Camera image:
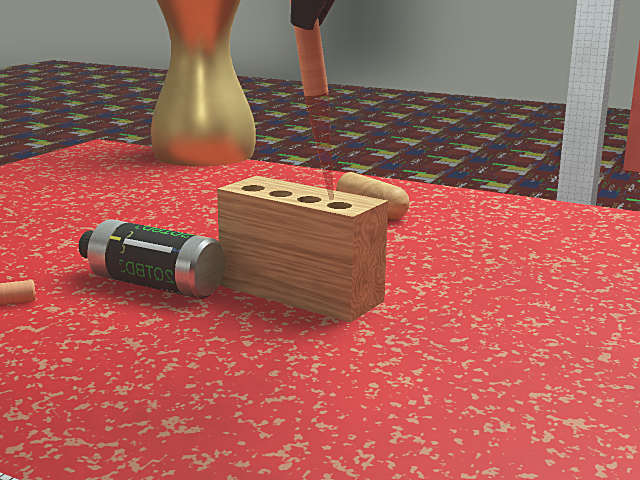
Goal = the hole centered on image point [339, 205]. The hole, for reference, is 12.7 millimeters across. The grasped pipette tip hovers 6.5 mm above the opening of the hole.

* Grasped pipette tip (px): (331, 199)
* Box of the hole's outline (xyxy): [326, 201, 351, 209]
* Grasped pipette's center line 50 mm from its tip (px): (316, 97)
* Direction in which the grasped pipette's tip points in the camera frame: [0.14, 0.93, 0.33]
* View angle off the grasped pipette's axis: 73 deg
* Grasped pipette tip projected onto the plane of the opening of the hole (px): (331, 212)

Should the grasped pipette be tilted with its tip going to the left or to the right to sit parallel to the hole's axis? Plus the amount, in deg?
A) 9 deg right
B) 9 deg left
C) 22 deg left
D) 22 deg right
B

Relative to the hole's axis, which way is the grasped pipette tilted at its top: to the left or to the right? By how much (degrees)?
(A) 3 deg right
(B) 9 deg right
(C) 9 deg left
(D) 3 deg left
C

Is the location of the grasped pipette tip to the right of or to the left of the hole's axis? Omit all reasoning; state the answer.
Left

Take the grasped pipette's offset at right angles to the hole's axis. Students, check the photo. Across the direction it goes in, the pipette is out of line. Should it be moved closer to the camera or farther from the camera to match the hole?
Farther
